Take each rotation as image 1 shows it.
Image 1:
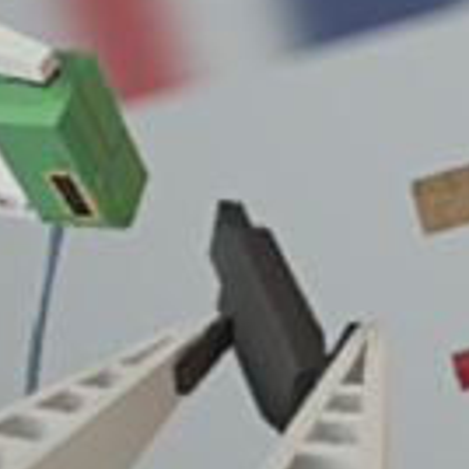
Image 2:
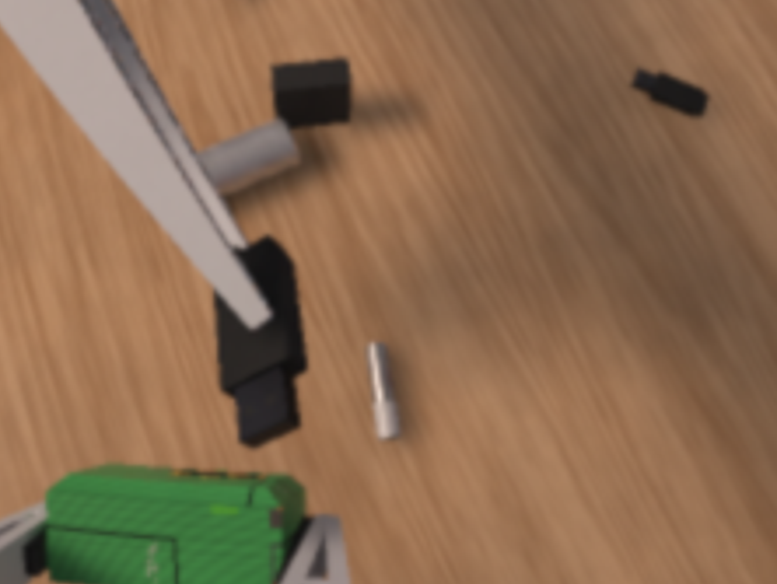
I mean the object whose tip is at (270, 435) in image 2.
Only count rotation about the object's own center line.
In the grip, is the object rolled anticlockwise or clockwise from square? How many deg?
clockwise, 22°
